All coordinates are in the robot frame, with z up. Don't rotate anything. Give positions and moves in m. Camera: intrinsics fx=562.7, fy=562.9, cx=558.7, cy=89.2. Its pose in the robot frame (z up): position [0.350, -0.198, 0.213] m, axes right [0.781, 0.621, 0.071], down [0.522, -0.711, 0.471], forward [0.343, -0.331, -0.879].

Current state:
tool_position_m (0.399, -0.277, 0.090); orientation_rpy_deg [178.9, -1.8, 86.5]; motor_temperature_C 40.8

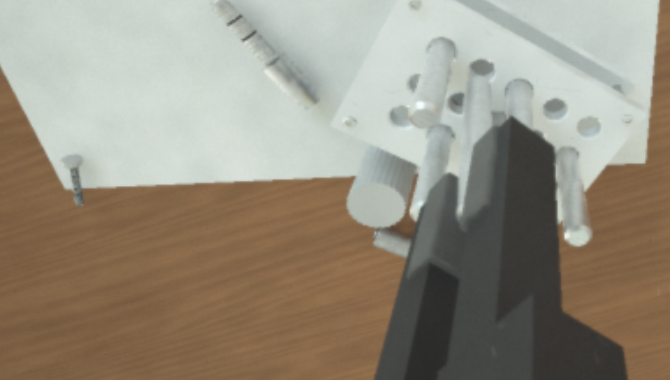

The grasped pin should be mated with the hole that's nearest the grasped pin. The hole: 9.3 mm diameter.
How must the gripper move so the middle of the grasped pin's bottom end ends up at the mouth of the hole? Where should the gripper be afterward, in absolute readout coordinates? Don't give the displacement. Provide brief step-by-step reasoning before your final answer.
Now at (0.399, -0.277, 0.090)
Move by (0.000, 0.001, -0.009)
x: 0.399 + 0.000 = 0.399
y: -0.277 + 0.001 = -0.276
z: 0.090 - 0.009 = 0.081
So: (0.399, -0.276, 0.081)
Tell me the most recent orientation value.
[178.9, -1.8, 86.5]
